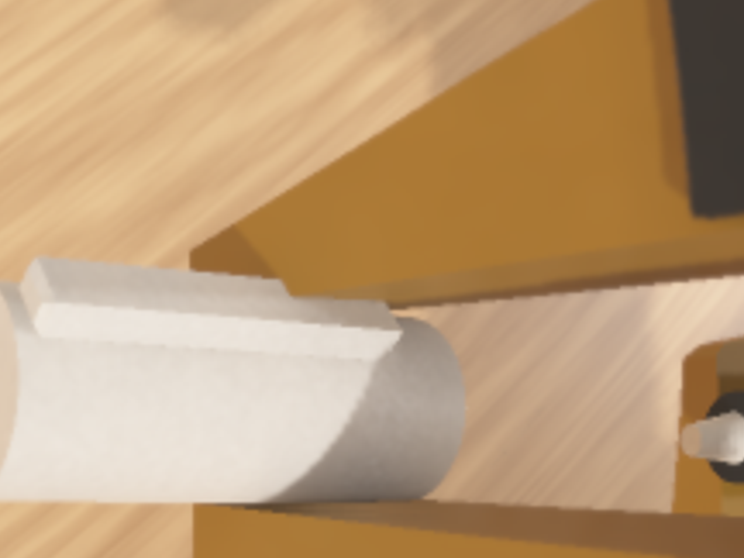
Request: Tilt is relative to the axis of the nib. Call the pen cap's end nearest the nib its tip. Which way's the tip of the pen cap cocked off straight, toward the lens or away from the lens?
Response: Away
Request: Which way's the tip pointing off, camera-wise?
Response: Away from the camera.
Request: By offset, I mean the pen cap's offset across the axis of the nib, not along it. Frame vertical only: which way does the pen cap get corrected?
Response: Toward the bottom
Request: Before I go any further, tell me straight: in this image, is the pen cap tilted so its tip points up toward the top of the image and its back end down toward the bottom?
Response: No
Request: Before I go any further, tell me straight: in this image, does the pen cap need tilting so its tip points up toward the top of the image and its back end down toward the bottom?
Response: Yes
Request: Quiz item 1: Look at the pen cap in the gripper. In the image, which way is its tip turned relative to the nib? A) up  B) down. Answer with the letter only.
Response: B
